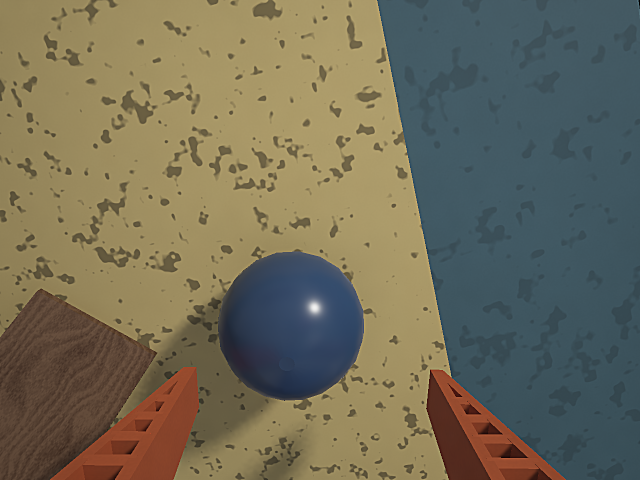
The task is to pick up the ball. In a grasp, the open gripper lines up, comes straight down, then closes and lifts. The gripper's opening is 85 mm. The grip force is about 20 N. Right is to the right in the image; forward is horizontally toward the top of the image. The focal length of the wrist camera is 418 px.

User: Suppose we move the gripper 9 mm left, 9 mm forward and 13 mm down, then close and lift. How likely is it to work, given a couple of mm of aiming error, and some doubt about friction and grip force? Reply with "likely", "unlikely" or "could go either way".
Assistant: likely

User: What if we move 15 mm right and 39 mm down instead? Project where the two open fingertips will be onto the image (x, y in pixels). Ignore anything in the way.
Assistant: (254, 334) and (439, 336)
